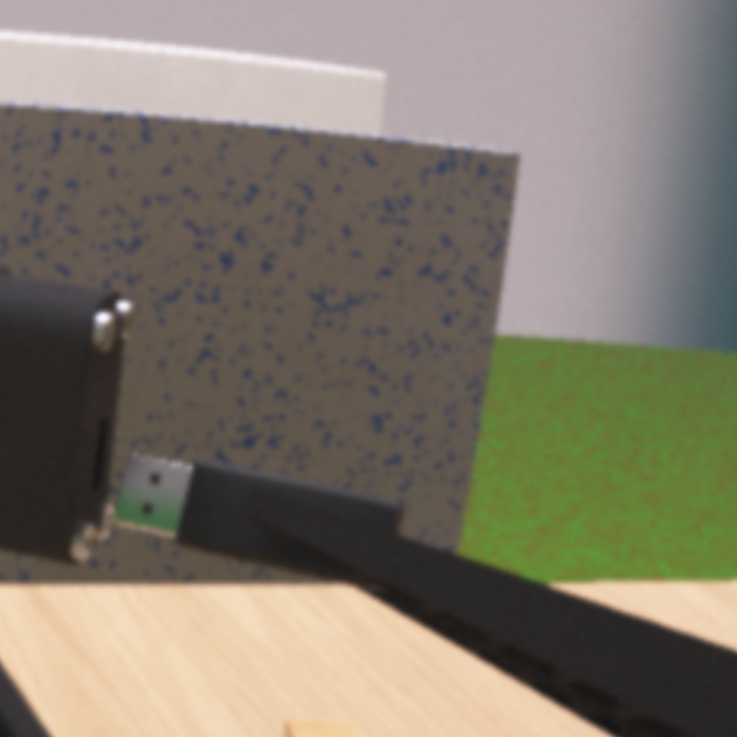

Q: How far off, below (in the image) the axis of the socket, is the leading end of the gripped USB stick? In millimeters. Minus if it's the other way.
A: 5
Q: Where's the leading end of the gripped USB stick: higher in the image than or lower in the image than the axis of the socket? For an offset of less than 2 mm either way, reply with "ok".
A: Lower
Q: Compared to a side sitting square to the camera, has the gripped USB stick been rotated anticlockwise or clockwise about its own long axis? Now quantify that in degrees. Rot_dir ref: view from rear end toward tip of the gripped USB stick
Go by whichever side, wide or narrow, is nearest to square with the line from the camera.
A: 7 degrees clockwise
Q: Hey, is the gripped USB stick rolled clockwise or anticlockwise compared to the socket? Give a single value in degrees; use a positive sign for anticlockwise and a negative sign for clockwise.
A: -25
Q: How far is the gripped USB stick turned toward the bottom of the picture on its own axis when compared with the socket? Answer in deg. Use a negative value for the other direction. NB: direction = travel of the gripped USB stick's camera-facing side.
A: -25
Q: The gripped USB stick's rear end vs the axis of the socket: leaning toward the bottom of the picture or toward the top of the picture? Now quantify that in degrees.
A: 1 degree down
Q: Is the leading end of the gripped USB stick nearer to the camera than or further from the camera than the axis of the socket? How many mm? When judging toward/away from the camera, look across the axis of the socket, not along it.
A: Hard to tell from this view: somewhere between 2 mm nearer and 8 mm further. I'd look again from closer, or from another side.
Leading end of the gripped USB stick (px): x=123, y=489
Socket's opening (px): x=100, y=453
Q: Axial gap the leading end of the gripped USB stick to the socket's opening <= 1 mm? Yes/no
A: No
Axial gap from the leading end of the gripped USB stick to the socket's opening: 5 mm
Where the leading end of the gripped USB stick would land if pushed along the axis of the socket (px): x=97, y=484
